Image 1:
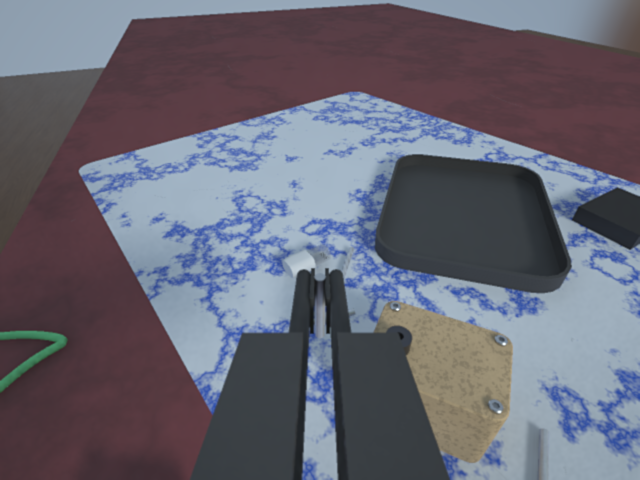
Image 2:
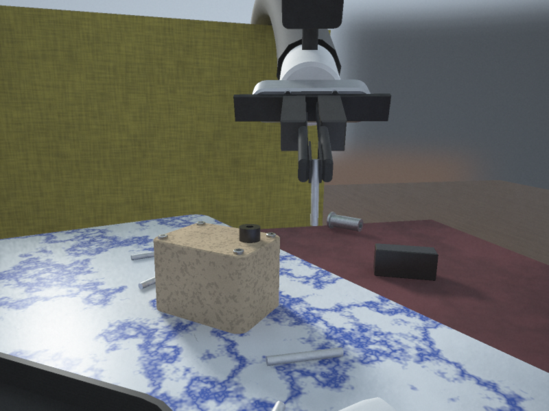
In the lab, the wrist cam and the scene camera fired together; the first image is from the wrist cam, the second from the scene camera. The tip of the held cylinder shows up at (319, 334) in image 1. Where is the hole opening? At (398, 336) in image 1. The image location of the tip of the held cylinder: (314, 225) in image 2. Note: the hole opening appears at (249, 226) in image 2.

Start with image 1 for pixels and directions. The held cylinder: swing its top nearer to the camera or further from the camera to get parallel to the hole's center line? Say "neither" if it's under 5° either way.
neither
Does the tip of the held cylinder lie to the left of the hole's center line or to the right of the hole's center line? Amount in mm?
Left, 35 mm
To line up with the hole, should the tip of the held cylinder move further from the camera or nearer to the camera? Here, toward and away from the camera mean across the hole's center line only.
Further
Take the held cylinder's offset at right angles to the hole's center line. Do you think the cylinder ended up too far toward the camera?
Yes
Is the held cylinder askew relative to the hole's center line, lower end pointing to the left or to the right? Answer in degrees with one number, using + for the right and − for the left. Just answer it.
-1
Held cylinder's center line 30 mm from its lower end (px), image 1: (319, 286)
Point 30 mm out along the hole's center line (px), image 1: (408, 289)
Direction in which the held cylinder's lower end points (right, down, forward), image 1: [0.00, 0.78, 0.63]
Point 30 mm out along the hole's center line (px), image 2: (250, 172)
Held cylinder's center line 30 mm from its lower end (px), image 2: (315, 169)
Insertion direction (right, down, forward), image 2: [-0.02, 0.98, 0.21]
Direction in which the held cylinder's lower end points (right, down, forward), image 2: [0.00, 0.98, 0.21]
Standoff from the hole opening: 2 mm
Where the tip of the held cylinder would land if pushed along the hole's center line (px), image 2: (314, 228)
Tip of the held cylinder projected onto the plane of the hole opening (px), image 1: (320, 337)
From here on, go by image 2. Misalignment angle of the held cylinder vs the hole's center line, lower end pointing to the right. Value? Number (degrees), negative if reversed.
+1
